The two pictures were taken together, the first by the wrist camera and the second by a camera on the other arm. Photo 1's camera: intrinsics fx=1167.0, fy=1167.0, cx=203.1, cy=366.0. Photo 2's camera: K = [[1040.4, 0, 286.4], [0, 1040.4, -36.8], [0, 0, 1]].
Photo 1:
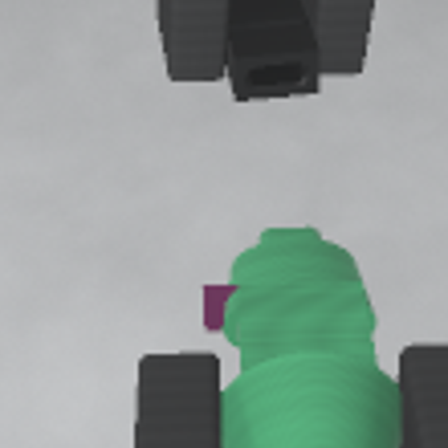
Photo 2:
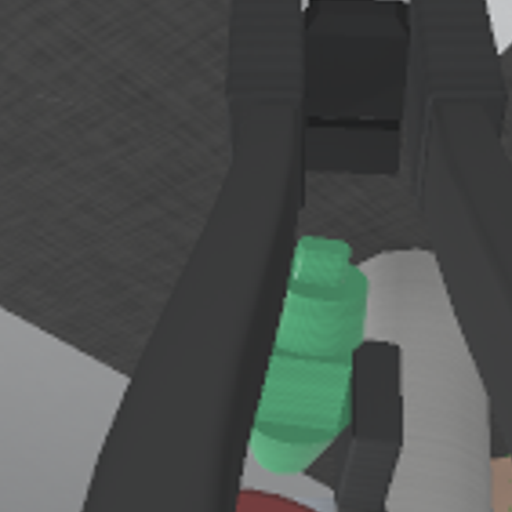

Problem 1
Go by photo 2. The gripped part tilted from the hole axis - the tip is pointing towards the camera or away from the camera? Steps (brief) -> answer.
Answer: Tip at [324, 245]
30 mm back along its center line: [298, 373]
If it were straight, that would be at [320, 365]
The difference has a component of 10.2 px towards the camera
At about 5.36 px/mm, that's 10.2 / 5.36 = 1.9 mm
Its tail end leans asin(1.9 / 30) = 4° that way, so its tip points away from the camera
So: away
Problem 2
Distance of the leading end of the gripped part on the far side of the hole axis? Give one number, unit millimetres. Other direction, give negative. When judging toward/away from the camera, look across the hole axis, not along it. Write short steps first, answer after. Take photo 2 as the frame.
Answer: Photo 2: tip at [324, 245], hole at [350, 153]
Photo 1: tip at [289, 236], hole at [277, 76]
Let g be the gap along the axis, d the offset away from photo 2's camera, and s the offset to the right in photo 2
s ≈ -3.0 mm
In photo 2 it looks 13.8 mm out along the axis: 0.71 g - 0.71 d - 0.01 s = 13.8
In photo 1 it looks 19.7 mm out along the axis: 0.53 g + 0.81 d + 0.24 s = 19.7
Solving: g = 27.0 mm, d = 7.6 mm
So: 7.6
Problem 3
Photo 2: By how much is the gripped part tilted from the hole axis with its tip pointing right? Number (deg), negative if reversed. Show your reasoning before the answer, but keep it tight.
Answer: Tip at [324, 245]
30 mm back along its center line: [298, 373]
If it were straight, that would be at [320, 365]
The difference has a component of 22.0 px left
At about 6.04 px/mm, that's 22.0 / 6.04 = 3.6 mm
Its tail end leans asin(3.6 / 30) = 7° that way, so its tip points right
So: 7
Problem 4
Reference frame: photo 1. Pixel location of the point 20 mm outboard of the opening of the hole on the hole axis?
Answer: [304, 156]
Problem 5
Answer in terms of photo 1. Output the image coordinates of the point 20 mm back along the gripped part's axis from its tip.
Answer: [300, 334]
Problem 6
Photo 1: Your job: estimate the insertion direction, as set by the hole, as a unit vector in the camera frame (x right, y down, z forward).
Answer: [-0.13, -0.69, 0.71]
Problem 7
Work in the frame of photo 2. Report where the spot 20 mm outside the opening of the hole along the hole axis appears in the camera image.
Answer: [345, 256]
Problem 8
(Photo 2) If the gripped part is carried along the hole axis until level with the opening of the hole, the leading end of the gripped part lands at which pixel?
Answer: [328, 113]
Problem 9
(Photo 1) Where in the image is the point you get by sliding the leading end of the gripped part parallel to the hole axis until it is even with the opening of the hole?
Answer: [256, 123]
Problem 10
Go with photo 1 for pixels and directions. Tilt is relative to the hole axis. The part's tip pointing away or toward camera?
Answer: away
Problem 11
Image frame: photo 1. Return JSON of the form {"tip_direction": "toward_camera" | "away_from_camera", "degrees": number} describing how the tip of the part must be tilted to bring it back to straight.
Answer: {"tip_direction": "toward_camera", "degrees": 5}
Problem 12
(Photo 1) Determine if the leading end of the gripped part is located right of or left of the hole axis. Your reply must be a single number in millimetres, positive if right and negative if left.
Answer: -4.9
